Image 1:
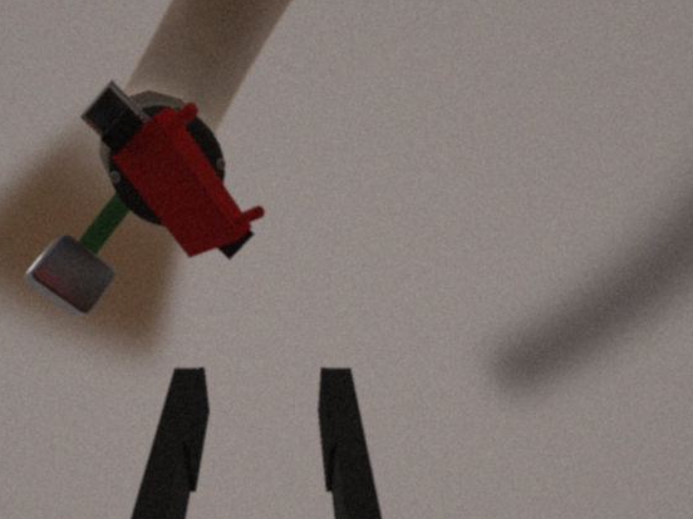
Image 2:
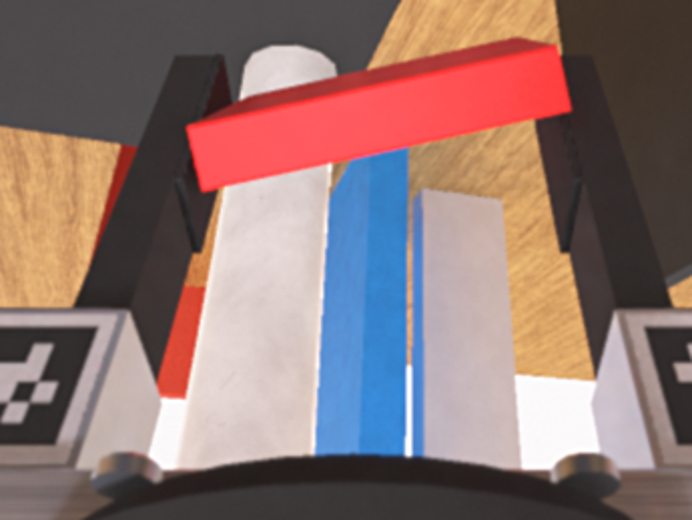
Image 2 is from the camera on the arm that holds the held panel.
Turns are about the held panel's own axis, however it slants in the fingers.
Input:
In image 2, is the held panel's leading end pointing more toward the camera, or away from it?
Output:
away

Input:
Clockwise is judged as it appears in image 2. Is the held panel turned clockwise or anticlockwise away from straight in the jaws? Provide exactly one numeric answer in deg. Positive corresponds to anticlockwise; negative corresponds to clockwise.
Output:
12.5
